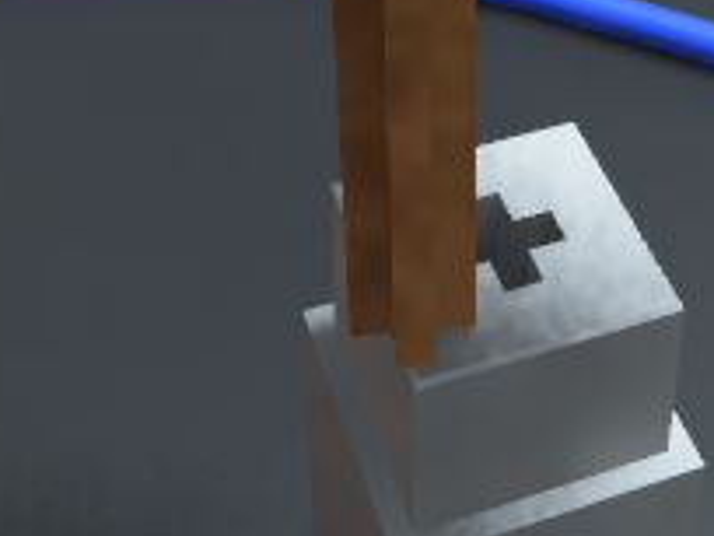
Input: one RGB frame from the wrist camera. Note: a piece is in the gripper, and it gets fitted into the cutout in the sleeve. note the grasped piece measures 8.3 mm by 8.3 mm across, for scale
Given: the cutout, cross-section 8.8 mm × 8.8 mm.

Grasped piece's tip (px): (412, 322)
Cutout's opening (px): (501, 240)
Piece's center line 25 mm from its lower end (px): (404, 25)
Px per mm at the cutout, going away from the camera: 10.7
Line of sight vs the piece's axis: 42°
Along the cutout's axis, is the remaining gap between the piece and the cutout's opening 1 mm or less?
Yes
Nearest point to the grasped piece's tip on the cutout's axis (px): (501, 237)
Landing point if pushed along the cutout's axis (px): (412, 324)
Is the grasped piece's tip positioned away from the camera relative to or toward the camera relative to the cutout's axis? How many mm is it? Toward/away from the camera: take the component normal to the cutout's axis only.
Toward, 7.5 mm
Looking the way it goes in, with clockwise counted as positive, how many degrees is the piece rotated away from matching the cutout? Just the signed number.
+15
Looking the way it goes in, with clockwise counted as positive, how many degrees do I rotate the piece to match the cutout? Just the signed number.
-15
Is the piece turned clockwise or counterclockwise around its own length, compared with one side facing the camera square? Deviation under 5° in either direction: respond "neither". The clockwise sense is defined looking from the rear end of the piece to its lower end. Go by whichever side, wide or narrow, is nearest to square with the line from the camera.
neither
